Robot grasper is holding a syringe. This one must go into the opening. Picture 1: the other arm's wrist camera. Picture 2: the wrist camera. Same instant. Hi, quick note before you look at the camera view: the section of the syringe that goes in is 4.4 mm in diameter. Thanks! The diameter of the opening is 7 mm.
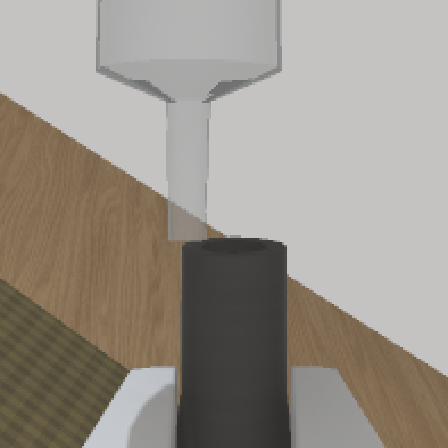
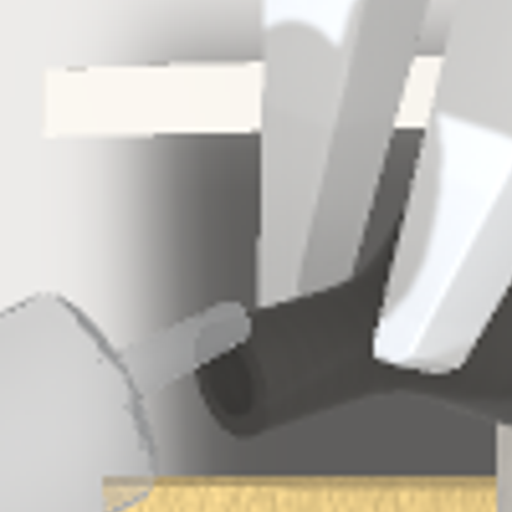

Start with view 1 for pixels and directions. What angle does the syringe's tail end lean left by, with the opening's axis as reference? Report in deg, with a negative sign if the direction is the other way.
0

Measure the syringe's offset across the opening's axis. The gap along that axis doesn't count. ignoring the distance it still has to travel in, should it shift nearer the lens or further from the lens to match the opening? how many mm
further from the lens, 7.2 mm

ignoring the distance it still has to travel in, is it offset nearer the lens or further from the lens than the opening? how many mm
nearer the lens, 7.2 mm

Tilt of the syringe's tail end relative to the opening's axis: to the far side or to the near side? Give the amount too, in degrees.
10° to the far side
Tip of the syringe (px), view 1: (187, 240)
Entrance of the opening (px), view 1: (234, 246)
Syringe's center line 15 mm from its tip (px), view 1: (188, 84)
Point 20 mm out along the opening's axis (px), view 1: (234, 49)
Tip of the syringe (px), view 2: (237, 319)
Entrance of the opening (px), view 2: (229, 380)
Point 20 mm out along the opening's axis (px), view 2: (40, 439)
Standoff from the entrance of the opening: 1.9 mm
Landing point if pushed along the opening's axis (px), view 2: (255, 314)
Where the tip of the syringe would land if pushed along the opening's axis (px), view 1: (186, 260)
